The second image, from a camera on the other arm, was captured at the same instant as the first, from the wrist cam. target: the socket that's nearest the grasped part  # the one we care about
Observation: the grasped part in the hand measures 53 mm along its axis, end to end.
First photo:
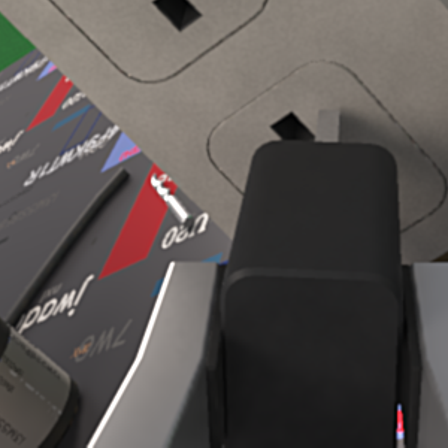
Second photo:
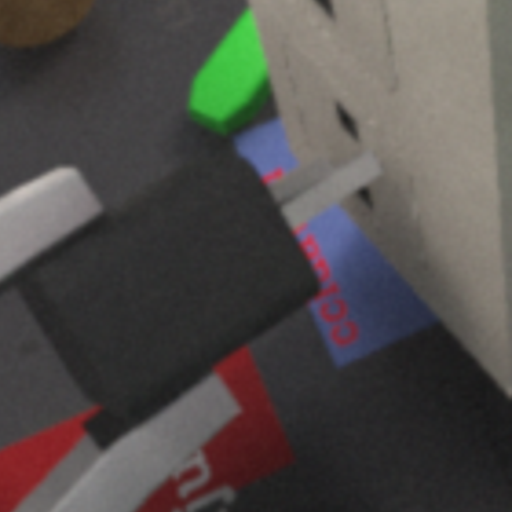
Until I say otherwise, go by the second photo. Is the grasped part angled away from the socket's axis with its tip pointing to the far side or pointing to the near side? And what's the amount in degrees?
4.3° to the far side
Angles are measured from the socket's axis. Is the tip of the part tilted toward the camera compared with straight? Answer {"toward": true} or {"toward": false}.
{"toward": false}
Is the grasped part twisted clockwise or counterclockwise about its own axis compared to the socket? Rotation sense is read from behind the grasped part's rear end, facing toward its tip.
clockwise
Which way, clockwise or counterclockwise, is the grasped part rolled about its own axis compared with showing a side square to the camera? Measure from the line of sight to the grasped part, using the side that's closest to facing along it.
clockwise
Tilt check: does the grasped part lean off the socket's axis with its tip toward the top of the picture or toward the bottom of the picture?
down
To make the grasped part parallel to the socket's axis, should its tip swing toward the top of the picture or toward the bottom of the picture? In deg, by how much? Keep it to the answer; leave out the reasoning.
2.6° up
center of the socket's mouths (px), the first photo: (328,169)
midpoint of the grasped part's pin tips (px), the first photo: (328,173)
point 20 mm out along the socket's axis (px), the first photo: (329,239)
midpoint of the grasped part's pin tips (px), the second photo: (349,161)
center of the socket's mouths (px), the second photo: (355,157)
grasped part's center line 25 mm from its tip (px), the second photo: (221,243)
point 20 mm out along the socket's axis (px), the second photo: (255,228)
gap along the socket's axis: 1 mm
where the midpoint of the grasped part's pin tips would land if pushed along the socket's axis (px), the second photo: (355,158)
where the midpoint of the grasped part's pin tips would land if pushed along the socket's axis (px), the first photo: (328,169)
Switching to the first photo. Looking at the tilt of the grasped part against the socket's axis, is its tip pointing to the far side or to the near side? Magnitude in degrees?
3.9° to the far side
